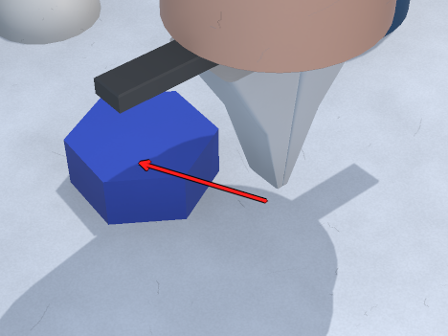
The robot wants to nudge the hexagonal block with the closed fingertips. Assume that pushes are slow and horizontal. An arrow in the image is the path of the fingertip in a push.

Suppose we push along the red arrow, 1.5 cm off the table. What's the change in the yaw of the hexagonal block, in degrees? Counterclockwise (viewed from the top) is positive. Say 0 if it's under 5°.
-25
